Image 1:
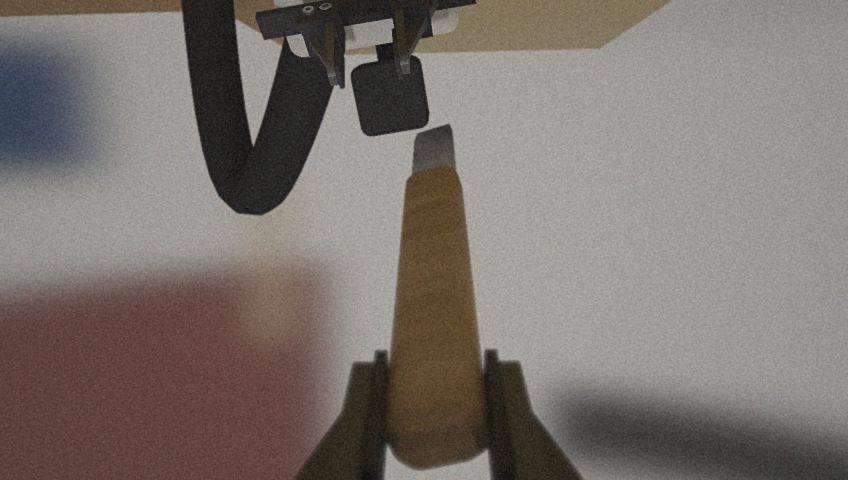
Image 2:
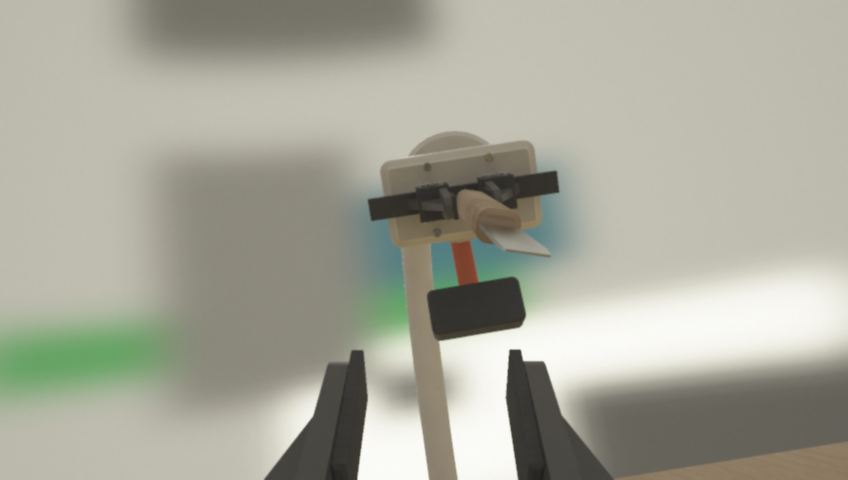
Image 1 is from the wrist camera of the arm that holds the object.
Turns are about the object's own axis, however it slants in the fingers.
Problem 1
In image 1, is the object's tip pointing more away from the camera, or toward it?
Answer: away

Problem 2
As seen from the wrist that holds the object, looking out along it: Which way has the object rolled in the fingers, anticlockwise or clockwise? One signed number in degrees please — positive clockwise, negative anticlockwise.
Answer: -17

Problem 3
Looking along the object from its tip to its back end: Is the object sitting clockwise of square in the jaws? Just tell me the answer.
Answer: yes
